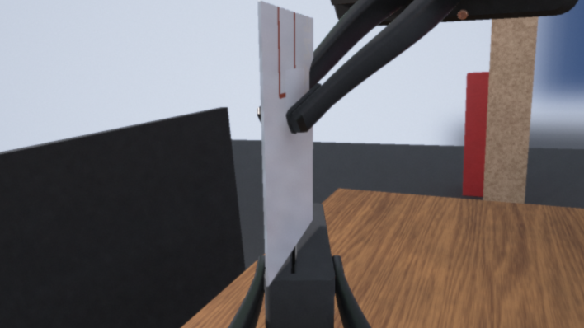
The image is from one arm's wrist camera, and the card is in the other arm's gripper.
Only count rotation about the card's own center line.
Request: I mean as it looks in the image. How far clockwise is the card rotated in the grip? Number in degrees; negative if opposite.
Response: -24.4

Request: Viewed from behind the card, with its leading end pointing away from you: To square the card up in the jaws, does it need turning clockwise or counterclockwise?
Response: clockwise
